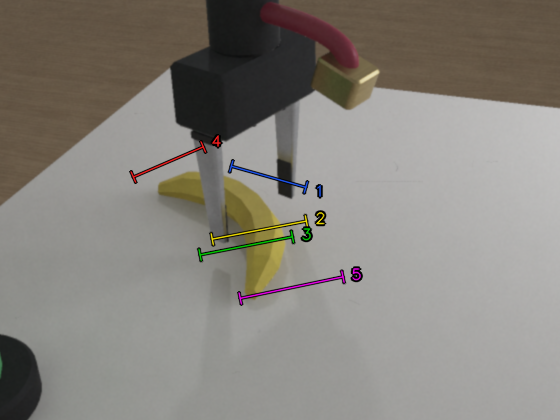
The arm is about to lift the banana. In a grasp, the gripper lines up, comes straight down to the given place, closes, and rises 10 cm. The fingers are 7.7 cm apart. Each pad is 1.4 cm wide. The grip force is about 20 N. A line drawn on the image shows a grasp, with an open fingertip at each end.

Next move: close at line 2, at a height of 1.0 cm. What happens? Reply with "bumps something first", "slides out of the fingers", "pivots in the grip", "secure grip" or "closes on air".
secure grip
